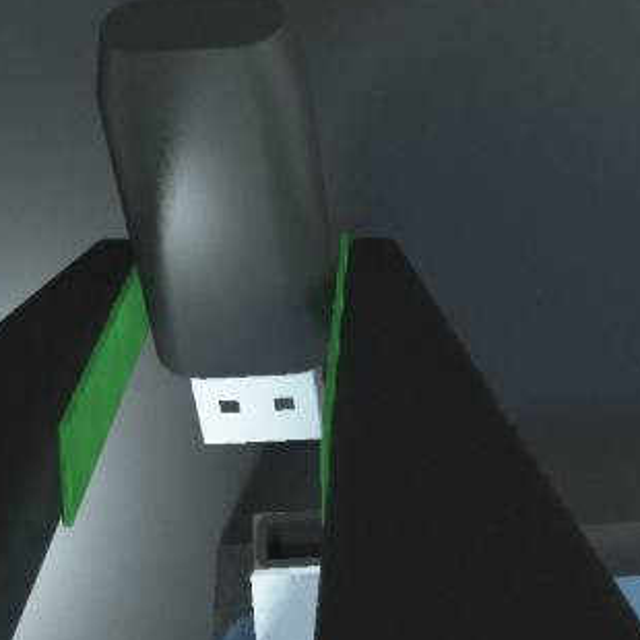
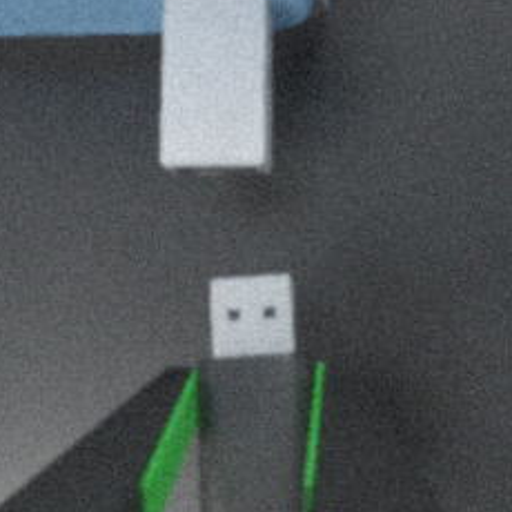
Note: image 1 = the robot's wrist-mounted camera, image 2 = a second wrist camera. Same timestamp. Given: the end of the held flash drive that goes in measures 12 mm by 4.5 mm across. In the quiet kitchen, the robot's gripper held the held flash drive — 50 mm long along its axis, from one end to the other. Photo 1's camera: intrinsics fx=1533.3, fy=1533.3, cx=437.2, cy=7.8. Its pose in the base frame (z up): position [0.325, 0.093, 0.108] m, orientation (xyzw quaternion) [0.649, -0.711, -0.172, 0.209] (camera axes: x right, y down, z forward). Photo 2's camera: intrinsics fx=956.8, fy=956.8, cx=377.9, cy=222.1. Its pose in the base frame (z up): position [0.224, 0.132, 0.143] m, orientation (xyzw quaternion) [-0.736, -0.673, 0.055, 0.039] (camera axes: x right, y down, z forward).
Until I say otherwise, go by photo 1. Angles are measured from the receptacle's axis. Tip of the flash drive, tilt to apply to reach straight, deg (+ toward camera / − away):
5°

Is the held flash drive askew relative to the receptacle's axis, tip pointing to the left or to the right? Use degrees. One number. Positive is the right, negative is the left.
4

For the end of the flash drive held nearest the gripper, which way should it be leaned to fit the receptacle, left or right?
right

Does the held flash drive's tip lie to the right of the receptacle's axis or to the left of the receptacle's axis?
left

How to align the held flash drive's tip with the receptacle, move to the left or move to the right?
right
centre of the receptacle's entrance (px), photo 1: (325, 537)
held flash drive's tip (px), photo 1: (265, 424)
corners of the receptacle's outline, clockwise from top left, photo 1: (266, 521), (384, 515), (386, 553), (265, 560)
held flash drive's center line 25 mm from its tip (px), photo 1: (233, 245)
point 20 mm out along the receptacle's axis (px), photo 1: (320, 400)
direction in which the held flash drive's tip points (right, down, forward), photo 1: [0.05, 0.81, 0.59]
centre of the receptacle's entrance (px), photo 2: (217, 169)
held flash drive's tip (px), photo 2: (251, 278)
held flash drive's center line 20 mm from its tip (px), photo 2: (257, 411)
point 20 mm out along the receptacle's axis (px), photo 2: (215, 299)
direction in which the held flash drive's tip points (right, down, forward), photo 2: [-0.07, -0.97, 0.22]
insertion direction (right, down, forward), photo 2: [-0.01, -0.99, 0.13]
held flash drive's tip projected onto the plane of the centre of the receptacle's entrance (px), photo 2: (252, 169)
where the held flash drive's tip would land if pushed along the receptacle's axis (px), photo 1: (273, 539)

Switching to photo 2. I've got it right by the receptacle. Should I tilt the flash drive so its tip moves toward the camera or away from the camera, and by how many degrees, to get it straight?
Tip toward the camera, 5°
